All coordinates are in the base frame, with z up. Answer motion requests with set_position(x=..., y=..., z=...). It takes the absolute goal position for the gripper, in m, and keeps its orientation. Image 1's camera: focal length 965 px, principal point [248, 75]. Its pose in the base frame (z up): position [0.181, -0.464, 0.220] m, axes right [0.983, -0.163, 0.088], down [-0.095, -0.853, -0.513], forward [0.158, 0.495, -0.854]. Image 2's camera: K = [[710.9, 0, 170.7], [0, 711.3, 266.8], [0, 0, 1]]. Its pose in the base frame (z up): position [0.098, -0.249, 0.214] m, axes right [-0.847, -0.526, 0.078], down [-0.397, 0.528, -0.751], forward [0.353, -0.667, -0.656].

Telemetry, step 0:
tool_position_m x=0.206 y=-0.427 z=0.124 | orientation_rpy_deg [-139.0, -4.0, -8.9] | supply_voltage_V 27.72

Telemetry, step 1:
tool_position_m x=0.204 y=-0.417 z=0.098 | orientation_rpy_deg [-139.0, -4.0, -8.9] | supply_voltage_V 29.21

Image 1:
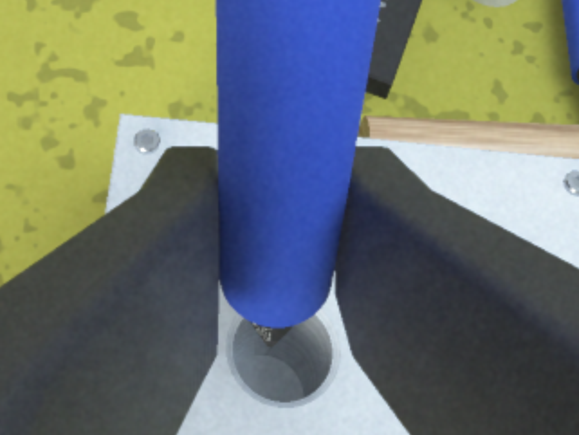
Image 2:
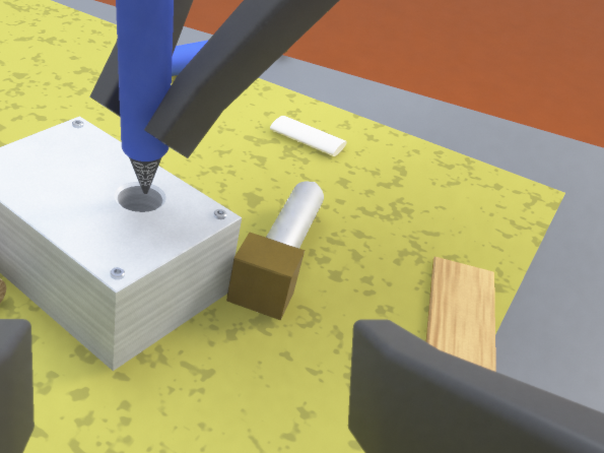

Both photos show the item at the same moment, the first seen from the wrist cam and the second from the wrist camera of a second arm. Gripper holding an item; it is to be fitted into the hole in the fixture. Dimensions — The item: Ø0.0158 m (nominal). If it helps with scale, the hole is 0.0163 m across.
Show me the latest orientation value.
[-139.0, -4.0, -8.9]
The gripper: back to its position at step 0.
set_position(x=0.206, y=-0.427, z=0.124)
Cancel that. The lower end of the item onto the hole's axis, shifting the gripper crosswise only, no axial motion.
set_position(x=0.206, y=-0.417, z=0.098)
